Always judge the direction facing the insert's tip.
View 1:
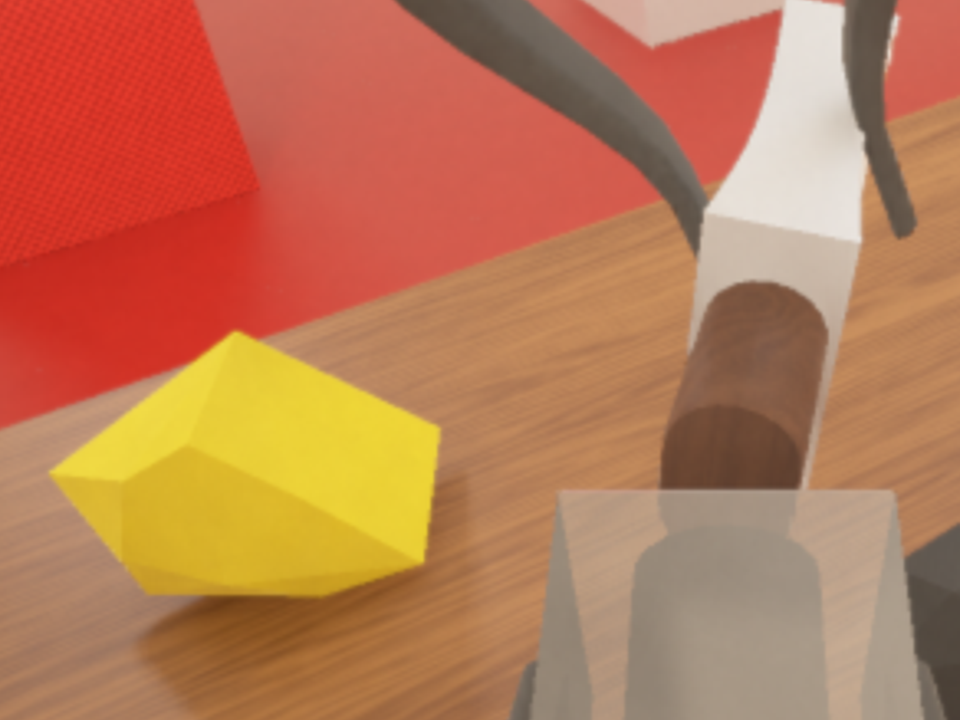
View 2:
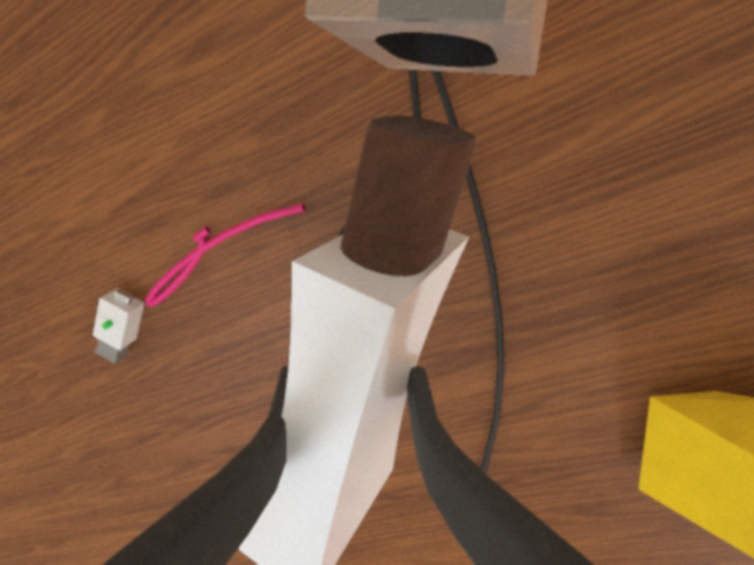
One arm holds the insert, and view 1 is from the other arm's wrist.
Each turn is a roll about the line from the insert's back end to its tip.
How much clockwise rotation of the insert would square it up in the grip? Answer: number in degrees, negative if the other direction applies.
-28.0
